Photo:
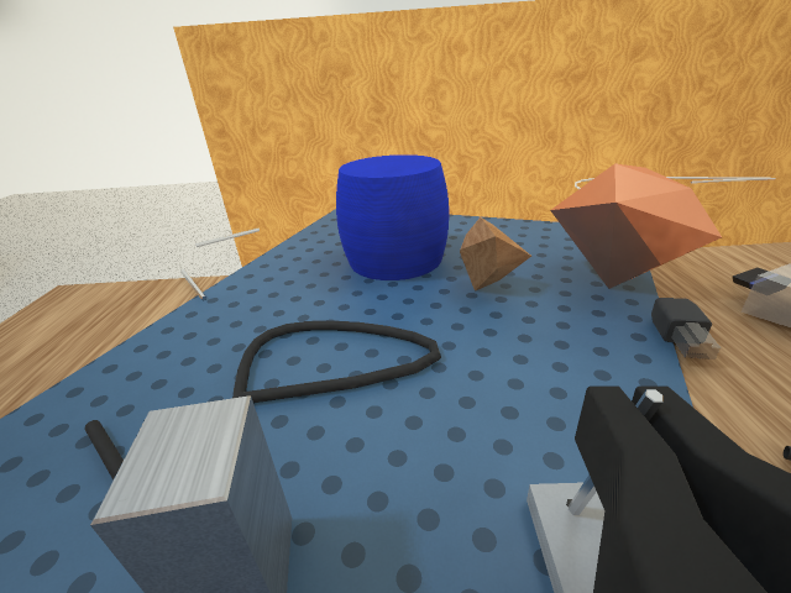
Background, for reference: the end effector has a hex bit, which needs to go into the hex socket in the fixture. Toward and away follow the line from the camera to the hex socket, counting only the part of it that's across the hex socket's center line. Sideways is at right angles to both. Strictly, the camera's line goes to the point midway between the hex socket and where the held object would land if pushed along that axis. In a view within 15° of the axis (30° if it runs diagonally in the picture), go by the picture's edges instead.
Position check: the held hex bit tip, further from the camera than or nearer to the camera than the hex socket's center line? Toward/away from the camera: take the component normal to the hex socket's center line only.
Nearer

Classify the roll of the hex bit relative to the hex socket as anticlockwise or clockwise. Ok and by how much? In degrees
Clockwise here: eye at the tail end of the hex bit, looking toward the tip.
Hard to tell from this view: probably between 5° clockwise and 24° anticlockwise. I'd look again from closer, or from another side.

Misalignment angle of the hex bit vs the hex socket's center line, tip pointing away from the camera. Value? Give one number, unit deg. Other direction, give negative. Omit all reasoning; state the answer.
6

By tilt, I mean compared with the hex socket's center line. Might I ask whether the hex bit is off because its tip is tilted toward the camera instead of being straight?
No

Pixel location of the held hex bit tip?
(574, 509)

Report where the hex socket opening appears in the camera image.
(573, 504)

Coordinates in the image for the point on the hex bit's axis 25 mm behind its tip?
(604, 466)

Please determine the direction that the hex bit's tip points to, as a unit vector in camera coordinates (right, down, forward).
[0.00, 0.77, 0.64]

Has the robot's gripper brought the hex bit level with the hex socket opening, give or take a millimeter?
Yes

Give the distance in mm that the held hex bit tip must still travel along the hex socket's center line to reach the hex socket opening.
0 mm

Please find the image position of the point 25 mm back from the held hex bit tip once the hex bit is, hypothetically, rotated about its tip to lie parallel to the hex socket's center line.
(591, 450)

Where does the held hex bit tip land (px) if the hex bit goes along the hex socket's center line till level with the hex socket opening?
(573, 510)
